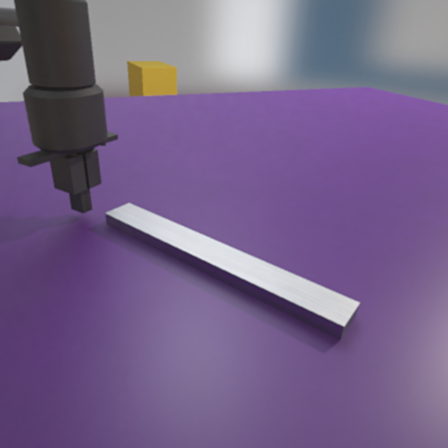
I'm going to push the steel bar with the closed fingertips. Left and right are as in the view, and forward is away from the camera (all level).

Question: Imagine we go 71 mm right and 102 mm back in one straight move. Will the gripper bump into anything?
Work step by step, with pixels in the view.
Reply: Path of the gripper's tip: (81, 209) to (132, 274)
Height above the table: 7 mm to 7 mm
Nothing is in the way.
Answer: No.
